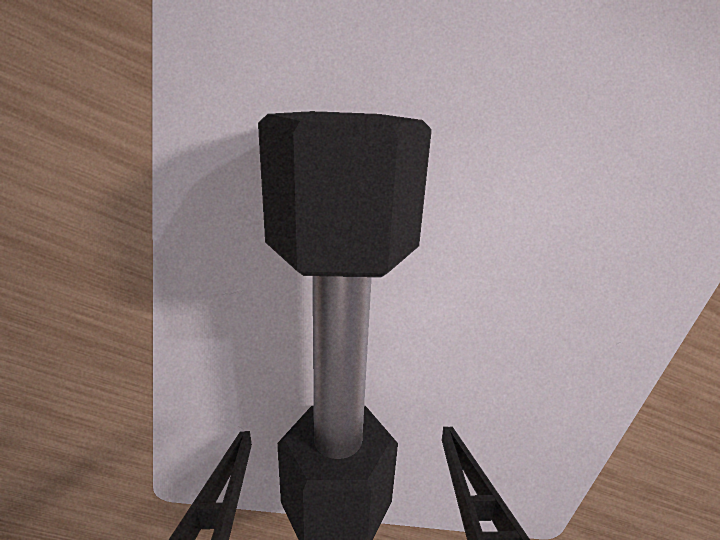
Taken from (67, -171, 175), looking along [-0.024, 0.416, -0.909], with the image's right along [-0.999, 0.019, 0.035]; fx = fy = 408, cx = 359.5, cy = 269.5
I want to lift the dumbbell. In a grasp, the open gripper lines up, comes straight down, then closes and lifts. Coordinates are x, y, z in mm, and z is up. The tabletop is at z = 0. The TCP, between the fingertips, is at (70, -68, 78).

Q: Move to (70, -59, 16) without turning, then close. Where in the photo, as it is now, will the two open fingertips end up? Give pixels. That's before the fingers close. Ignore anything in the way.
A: (280, 347) and (412, 345)

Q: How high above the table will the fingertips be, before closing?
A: 16 mm

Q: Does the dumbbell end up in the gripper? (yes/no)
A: yes

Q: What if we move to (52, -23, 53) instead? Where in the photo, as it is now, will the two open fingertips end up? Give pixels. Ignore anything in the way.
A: (319, 468) and (465, 464)

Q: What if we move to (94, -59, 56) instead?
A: (201, 413) and (365, 409)

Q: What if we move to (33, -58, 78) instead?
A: (365, 457) and (549, 452)

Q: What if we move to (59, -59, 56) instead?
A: (293, 408) and (455, 405)
